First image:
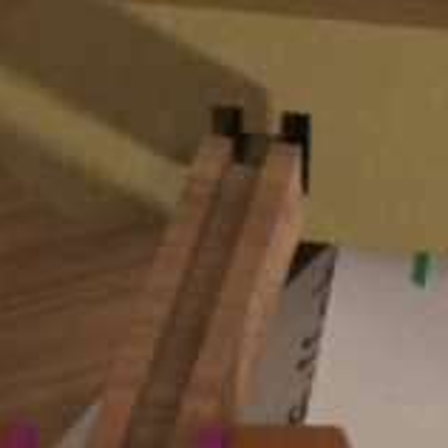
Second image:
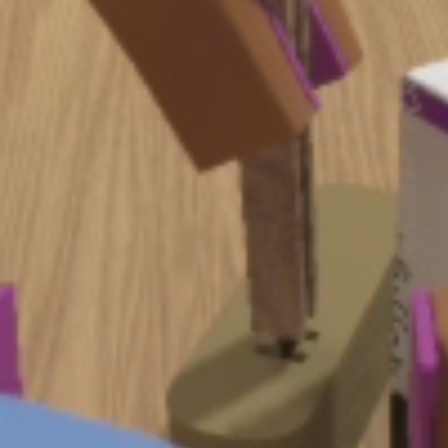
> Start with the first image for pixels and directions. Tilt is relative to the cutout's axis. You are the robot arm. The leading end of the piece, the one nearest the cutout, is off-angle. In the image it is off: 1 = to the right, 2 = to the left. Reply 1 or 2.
1

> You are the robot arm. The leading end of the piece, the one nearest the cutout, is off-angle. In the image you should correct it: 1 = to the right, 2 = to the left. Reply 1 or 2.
2
